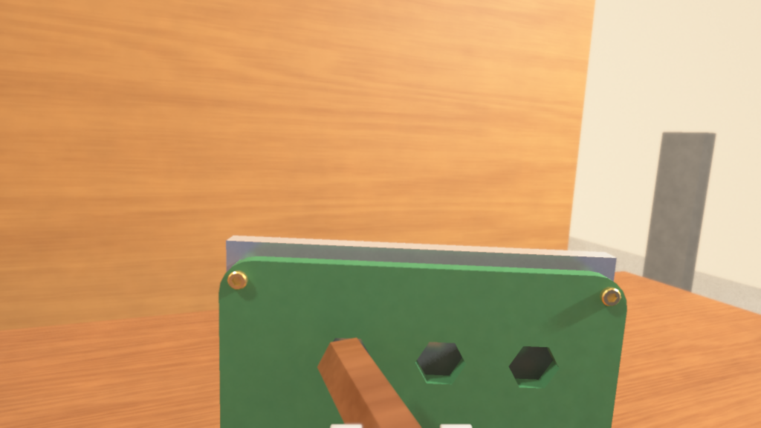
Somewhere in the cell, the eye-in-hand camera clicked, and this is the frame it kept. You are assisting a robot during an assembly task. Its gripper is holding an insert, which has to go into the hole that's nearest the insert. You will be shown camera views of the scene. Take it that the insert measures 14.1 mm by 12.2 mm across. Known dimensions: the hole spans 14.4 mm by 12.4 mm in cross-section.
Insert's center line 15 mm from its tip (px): (363, 393)
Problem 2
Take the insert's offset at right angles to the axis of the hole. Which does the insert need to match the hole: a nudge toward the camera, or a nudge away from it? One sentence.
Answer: It needs a nudge away from the camera.
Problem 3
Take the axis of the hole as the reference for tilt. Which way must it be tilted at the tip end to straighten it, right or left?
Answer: right
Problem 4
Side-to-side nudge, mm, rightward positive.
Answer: 0.8 mm
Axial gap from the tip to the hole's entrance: 10.0 mm
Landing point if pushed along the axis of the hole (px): (346, 344)
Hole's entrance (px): (347, 359)
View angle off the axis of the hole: 27 deg
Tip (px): (343, 361)
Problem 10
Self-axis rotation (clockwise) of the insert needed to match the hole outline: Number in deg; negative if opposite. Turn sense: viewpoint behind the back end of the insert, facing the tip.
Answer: 3
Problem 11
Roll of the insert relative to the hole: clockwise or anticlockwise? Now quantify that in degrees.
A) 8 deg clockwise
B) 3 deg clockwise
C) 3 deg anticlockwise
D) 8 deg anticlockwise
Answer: C
